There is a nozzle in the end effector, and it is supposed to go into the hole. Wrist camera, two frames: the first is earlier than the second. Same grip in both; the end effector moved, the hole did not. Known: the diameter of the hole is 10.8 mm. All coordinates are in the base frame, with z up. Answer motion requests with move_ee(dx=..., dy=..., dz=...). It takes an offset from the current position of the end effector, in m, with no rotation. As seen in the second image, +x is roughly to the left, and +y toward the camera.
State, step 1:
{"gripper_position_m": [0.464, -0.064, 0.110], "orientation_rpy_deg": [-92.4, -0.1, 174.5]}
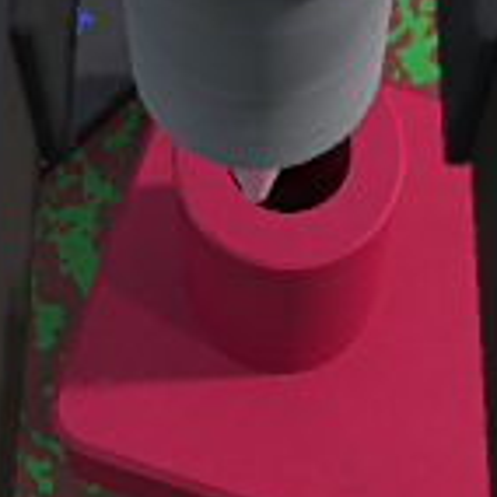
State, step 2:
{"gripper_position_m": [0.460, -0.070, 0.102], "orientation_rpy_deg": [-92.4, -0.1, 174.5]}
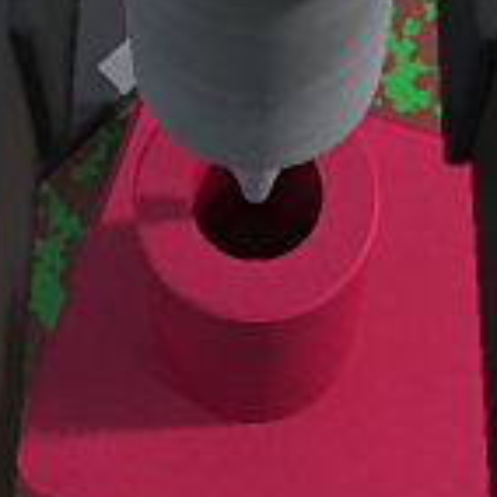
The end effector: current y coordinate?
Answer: -0.070 m

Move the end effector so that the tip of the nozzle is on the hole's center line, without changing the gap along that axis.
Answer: move_ee(dx=0.000, dy=-0.001, dz=0.000)

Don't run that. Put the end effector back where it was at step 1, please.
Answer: move_ee(dx=0.004, dy=0.006, dz=0.008)

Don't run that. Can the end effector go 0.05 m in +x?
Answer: move_ee(dx=0.050, dy=0.000, dz=0.000)
